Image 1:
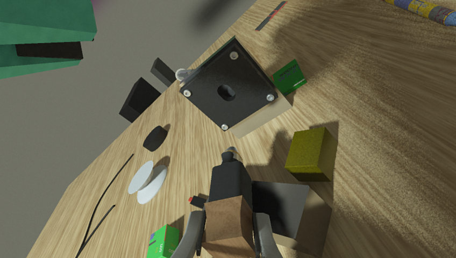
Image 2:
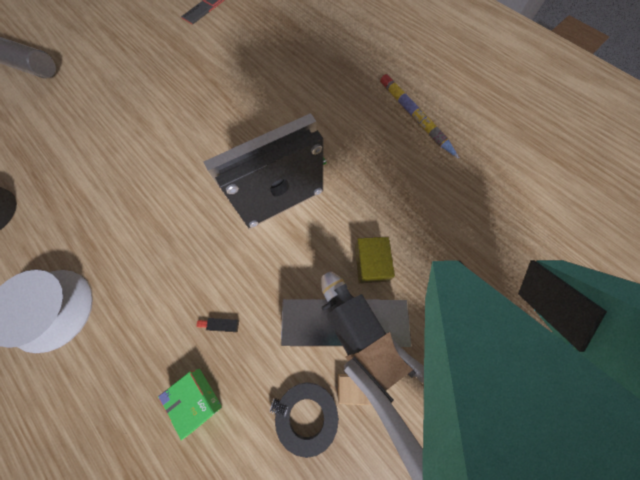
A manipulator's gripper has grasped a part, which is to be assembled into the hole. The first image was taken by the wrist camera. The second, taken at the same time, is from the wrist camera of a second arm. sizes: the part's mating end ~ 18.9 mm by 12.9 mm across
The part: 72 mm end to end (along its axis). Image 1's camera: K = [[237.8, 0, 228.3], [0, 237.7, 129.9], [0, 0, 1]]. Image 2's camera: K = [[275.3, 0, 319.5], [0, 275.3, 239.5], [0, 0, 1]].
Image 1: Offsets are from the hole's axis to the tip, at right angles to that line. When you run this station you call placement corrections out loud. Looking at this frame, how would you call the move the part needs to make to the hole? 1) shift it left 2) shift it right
1
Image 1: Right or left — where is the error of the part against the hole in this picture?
Right
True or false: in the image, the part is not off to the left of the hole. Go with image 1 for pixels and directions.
True
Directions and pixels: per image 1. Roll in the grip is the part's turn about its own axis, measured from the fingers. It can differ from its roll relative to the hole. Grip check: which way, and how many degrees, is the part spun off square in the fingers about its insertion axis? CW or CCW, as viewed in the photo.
CCW 24°
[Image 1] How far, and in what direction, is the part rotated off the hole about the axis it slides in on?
18 degrees clockwise
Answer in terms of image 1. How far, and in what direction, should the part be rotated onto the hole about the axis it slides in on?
18 degrees counterclockwise
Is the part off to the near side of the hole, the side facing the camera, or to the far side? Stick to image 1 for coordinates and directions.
far
